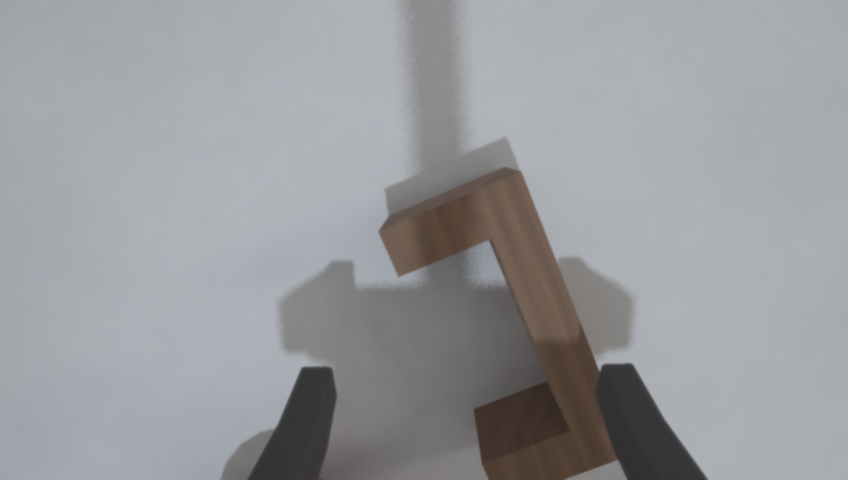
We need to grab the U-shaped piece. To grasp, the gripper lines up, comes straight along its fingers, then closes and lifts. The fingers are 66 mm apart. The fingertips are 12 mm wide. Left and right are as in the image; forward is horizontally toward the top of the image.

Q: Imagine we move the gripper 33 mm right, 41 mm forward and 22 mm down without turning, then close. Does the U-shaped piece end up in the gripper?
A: No.
